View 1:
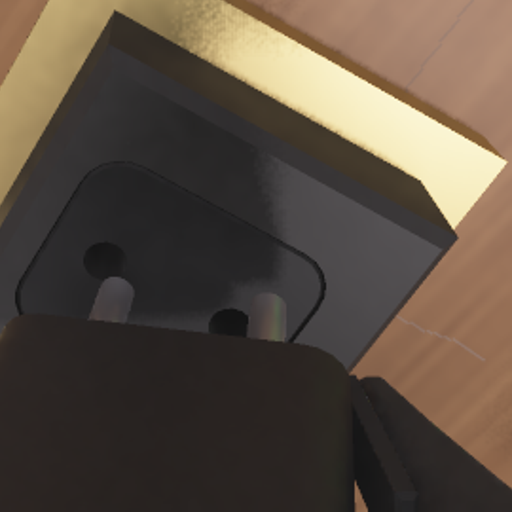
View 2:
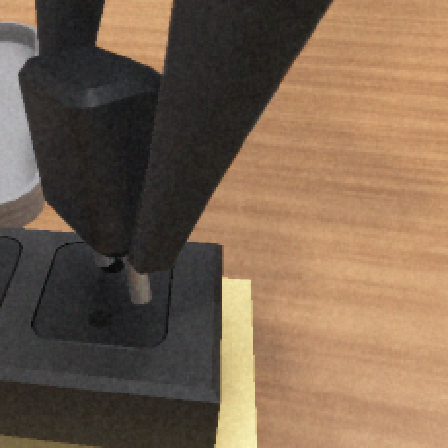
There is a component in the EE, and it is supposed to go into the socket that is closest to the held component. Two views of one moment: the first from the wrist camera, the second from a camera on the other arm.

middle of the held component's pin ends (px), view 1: [191, 296]
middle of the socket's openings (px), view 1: [168, 294]
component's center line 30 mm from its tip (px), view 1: [146, 498]
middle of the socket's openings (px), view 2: [106, 290]
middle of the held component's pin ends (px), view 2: [122, 280]
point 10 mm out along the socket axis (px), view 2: [106, 254]
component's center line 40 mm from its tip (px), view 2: [92, 105]
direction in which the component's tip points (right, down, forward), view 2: [0.16, 0.89, 0.43]
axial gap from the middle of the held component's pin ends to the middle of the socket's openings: 4.2 mm
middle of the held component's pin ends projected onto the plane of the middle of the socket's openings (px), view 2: [122, 295]
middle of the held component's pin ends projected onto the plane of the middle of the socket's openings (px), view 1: [190, 278]

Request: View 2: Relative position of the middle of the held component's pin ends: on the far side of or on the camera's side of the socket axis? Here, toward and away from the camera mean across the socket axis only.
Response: camera's side

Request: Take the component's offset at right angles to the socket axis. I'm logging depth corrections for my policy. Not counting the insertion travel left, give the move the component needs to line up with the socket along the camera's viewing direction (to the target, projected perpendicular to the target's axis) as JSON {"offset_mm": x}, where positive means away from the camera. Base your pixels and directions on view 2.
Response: {"offset_mm": 1.7}

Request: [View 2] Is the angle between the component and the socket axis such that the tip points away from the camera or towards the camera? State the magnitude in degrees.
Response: towards, 7°

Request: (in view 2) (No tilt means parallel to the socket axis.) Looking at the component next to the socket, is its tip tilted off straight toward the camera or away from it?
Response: Its tip is tilted off toward the camera.

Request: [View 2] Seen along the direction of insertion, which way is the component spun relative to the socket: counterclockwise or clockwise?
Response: It's spun counterclockwise.

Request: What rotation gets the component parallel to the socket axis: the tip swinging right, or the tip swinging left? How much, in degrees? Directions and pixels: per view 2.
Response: left, 9°

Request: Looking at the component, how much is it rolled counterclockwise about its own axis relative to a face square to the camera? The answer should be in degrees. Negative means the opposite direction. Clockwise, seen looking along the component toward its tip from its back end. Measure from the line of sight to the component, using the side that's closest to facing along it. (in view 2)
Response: +20
